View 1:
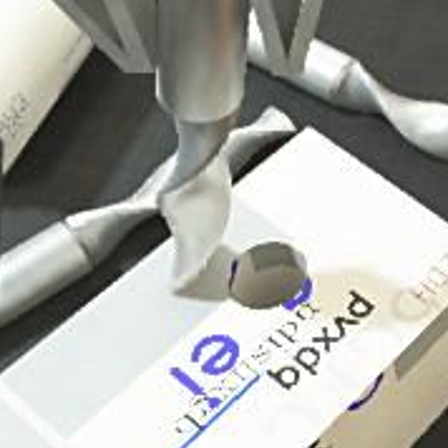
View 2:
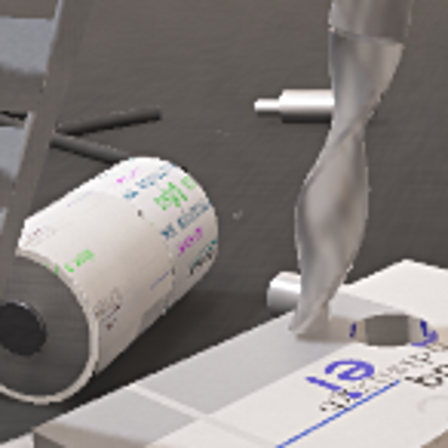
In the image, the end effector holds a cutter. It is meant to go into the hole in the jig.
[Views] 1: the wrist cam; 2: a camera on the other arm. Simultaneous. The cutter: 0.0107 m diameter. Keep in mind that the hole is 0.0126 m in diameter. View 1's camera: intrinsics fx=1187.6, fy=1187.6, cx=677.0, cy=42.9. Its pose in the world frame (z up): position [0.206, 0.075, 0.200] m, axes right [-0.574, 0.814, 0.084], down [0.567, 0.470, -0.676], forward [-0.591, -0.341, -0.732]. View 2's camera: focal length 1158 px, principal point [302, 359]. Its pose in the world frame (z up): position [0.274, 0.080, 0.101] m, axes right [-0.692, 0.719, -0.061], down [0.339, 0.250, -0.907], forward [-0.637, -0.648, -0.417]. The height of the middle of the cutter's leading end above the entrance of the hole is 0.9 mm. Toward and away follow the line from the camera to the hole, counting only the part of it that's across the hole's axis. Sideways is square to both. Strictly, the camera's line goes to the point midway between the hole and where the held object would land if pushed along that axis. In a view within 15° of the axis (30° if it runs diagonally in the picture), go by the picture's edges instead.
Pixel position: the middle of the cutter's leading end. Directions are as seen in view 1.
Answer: [189, 265]
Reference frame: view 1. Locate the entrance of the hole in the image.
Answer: [267, 275]
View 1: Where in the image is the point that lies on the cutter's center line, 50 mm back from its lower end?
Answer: [202, 61]
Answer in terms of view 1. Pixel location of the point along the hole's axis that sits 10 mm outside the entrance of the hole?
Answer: [256, 240]
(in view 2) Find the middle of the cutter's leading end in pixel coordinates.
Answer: [310, 322]
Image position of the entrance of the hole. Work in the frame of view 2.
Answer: [389, 329]
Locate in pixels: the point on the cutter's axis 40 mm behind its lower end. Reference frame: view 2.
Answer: [361, 58]
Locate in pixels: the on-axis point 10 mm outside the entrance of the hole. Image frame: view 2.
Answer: [387, 266]
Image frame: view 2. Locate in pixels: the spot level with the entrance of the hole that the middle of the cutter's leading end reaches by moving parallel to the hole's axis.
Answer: [310, 327]
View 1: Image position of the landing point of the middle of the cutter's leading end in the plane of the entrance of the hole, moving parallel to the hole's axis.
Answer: [190, 268]
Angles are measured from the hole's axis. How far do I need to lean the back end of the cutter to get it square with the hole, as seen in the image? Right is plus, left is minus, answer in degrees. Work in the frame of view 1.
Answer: -12.2°
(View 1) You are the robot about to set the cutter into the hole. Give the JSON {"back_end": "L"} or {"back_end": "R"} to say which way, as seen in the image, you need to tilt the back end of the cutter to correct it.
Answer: {"back_end": "L"}
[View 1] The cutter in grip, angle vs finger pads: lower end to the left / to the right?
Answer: Left
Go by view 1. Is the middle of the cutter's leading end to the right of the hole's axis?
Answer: No
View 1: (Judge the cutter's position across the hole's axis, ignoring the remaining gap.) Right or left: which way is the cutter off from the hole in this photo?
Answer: It's off to the left.
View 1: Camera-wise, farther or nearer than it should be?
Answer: Farther
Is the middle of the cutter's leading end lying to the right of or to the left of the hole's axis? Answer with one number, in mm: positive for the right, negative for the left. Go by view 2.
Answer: -12
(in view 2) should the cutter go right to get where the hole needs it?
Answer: yes
